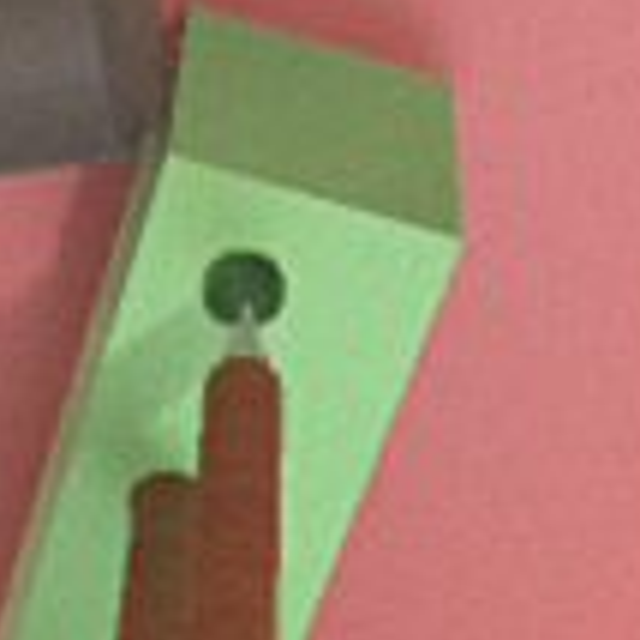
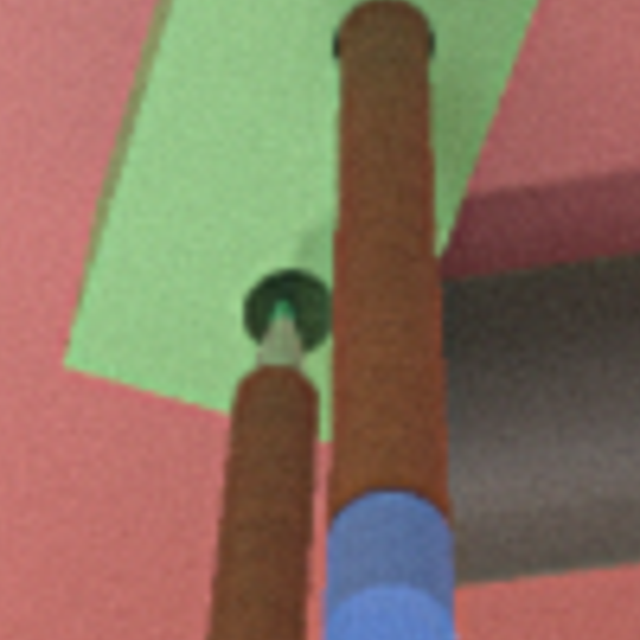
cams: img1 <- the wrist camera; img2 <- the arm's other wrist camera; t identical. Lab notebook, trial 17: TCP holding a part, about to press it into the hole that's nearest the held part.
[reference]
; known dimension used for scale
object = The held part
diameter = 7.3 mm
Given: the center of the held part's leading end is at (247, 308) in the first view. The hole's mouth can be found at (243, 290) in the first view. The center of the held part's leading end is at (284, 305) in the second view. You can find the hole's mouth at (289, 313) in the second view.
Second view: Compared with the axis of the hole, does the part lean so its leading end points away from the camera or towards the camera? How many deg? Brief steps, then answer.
Leading end at (284, 305)
30 mm back along its center line: (269, 483)
If it were straight, that would be at (274, 465)
The difference has a component of 18.2 px away from the camera
At about 11.5 px/mm, that's 18.2 / 11.5 = 1.6 mm
Its rear end leans asin(1.6 / 30) = 3° that way, so its leading end points towards the camera
Answer: Towards, 3 degrees
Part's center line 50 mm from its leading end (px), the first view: (233, 582)
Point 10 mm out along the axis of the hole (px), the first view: (239, 342)
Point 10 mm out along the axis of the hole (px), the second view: (286, 362)
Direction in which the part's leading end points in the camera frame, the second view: [0.12, -0.64, 0.76]
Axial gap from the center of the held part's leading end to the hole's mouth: 1.2 mm
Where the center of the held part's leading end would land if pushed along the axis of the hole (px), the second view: (284, 299)
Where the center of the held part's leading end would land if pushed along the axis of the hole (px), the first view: (247, 302)
